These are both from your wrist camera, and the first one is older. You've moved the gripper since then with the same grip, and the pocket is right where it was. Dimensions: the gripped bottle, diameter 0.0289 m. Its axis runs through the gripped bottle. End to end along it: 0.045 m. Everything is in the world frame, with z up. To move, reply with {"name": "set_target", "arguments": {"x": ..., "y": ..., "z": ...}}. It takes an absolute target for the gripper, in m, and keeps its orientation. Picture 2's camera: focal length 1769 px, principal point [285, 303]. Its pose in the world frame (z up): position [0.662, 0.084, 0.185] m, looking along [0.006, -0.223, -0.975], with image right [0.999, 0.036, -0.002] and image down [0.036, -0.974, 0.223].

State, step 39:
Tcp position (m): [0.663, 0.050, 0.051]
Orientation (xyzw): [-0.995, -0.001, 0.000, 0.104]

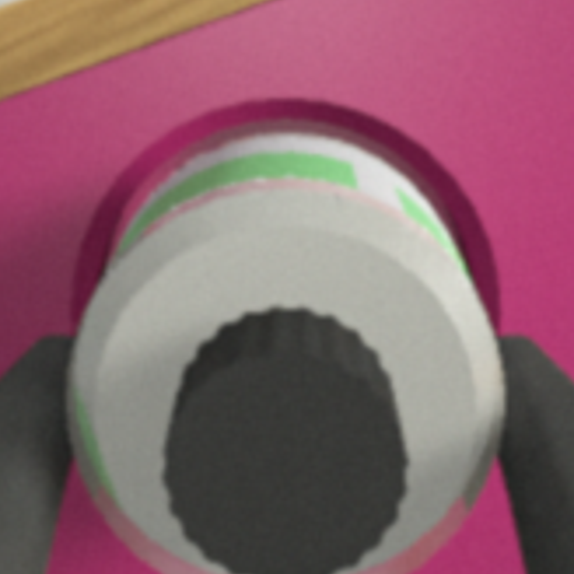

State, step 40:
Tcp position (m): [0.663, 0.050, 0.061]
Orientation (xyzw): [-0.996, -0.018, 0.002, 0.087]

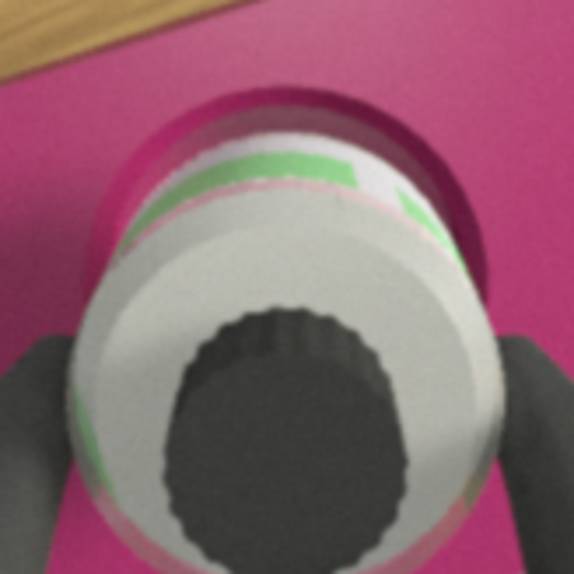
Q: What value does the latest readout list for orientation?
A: [-0.996, -0.018, 0.002, 0.087]
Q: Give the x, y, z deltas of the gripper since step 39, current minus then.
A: [0.000, 0.000, 0.010]
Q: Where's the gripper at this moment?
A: [0.663, 0.050, 0.061]
